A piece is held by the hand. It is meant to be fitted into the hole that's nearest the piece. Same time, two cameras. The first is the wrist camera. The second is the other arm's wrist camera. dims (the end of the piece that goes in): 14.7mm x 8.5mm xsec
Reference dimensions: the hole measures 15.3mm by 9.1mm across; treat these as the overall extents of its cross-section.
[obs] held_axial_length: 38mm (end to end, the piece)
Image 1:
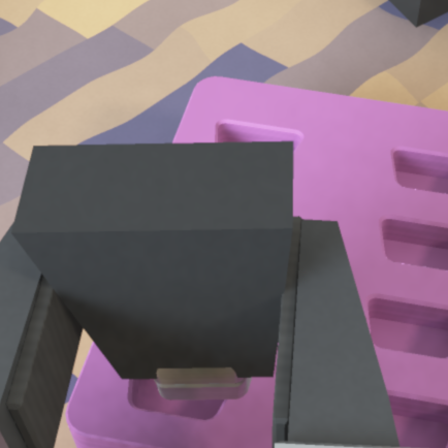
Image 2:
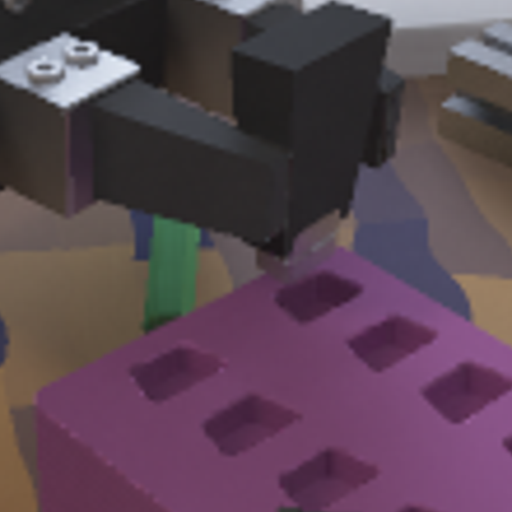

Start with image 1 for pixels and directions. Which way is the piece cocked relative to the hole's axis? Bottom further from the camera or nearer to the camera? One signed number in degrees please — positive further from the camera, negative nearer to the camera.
+1
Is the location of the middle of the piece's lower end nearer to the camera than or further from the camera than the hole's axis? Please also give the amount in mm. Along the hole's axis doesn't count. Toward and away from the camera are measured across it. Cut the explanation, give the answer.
3 mm nearer
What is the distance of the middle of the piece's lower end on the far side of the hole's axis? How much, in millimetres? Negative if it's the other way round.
-3
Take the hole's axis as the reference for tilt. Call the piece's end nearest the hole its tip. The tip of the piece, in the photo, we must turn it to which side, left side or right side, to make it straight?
left
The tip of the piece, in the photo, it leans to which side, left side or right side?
right
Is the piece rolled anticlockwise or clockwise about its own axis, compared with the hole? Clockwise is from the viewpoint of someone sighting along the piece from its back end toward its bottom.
Anticlockwise
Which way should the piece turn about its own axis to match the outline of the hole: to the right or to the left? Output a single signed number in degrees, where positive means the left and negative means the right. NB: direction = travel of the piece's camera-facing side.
+10
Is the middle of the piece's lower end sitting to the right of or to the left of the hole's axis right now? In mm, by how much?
4 mm right
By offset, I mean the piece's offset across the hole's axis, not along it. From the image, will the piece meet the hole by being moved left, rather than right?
Yes
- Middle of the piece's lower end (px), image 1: [205, 372]
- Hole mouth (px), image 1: [179, 384]
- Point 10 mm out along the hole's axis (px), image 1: [173, 346]
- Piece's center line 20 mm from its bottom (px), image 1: [184, 288]
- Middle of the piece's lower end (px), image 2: [292, 261]
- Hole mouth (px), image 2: [316, 294]
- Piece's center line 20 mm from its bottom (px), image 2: [303, 147]
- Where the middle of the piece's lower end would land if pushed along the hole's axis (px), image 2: [289, 299]
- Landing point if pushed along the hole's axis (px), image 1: [208, 400]
